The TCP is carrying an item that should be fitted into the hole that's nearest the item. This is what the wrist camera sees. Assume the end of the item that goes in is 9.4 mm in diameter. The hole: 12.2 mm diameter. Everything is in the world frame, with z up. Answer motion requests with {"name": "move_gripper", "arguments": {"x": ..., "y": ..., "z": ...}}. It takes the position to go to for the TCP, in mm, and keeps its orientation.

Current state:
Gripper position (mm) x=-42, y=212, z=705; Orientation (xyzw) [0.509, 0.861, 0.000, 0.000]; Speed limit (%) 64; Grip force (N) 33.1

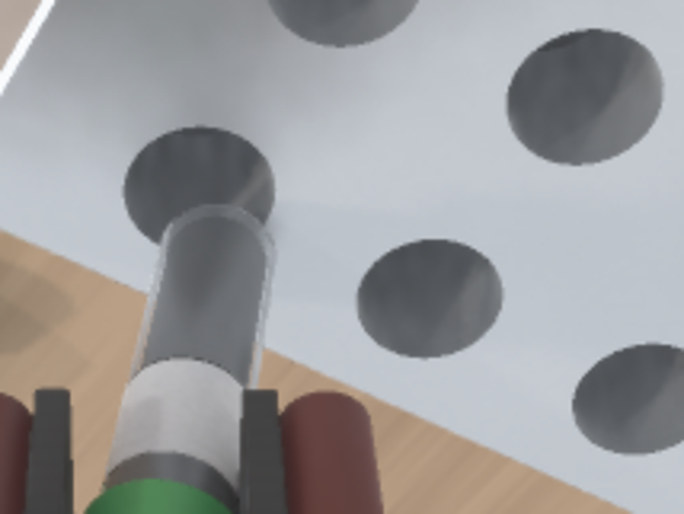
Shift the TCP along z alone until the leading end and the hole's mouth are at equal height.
{"name": "move_gripper", "arguments": {"x": -42, "y": 212, "z": 704}}
